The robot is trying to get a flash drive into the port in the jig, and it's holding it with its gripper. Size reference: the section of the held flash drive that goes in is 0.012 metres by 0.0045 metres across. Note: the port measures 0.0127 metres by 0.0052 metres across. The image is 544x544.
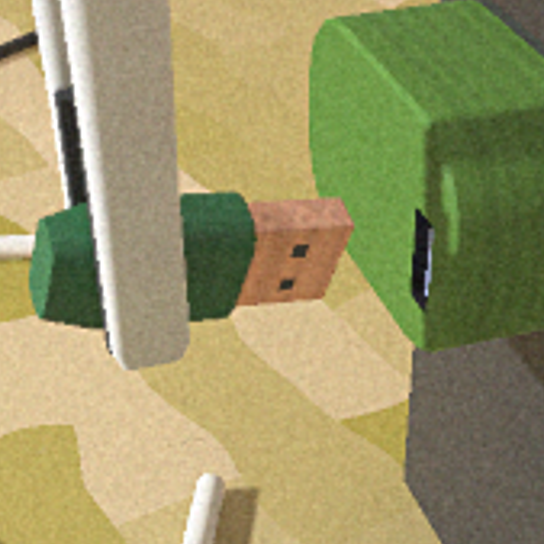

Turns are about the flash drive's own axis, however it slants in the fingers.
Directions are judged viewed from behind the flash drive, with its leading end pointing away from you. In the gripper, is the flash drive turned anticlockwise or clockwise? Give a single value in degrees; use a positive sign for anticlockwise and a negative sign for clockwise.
-21

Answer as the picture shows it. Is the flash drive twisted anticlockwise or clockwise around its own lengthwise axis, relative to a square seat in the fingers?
clockwise

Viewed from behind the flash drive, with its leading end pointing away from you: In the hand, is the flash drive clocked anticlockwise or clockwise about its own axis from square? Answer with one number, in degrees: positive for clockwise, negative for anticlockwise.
21
